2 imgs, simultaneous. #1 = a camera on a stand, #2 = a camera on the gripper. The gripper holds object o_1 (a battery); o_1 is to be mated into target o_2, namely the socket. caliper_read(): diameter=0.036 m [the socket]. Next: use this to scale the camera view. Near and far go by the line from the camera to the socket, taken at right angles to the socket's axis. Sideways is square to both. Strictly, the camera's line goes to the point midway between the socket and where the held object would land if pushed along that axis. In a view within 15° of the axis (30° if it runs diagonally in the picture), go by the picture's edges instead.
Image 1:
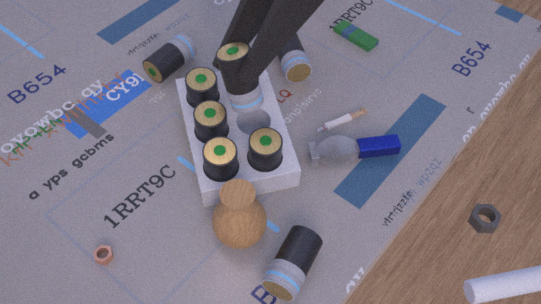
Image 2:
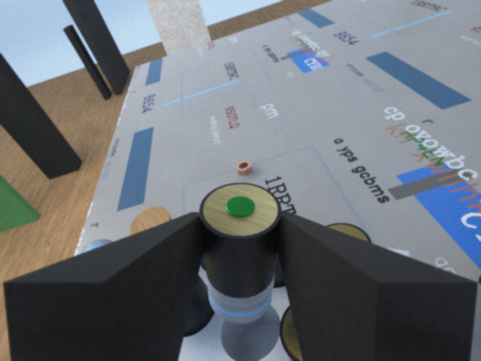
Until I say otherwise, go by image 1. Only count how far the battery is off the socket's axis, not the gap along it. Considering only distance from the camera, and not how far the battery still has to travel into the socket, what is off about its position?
It is too far from the camera
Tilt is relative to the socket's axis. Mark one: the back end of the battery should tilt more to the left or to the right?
right
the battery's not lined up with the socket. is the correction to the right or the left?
to the right
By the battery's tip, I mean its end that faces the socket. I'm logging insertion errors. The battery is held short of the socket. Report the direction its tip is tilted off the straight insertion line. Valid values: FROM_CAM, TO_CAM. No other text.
TO_CAM
